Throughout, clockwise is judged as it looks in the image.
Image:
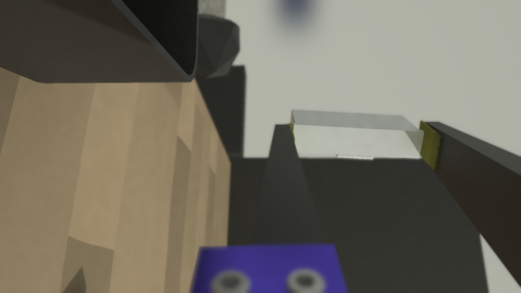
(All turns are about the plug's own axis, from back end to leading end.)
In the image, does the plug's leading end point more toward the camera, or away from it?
away
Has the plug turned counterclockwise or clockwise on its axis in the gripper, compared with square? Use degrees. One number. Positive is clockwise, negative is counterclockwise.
4
